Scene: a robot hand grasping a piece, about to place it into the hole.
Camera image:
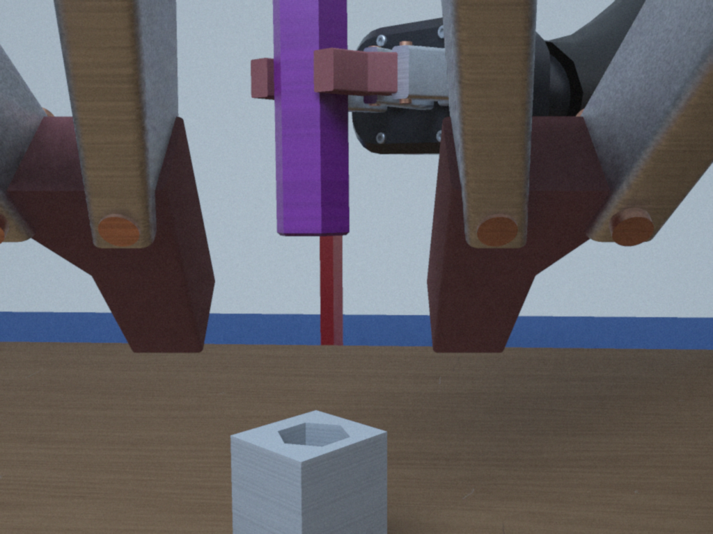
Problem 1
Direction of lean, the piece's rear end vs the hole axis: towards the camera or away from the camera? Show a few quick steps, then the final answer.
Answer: If it were straight, the piece would be seen about 86° from end-on
It's seen about 88° from end-on
Its rear end leans 88 - 86 = 2° away from the camera, so its lower end points towards the camera
So: Away

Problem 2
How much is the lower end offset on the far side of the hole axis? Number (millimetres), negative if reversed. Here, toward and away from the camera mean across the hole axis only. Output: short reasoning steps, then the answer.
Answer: Lower end at [312, 235], hole at [313, 434]
Gap along the axis ≈ 78.0 mm
Pushed straight in, it lands at [314, 435]
Its miss has a component of 1.3 px towards the camera
Scale that way ≈ 0.84 px/mm
Offset = 1.3 / 0.84 = 1.5 mm
So: -1.5

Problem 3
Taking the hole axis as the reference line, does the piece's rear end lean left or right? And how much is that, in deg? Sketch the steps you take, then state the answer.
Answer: Lower end at [312, 235]
50 mm back along its center line: [310, 101]
If it were straight, that would be at [311, 100]
The difference has a component of 0.5 px left
At about 2.7 px/mm, that's 0.5 / 2.7 = 0.2 mm
Its rear end leans asin(0.2 / 50) = 0° that way
So: 0°

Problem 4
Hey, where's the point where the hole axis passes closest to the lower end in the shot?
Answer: [311, 235]

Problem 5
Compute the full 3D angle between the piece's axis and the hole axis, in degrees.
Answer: 2°
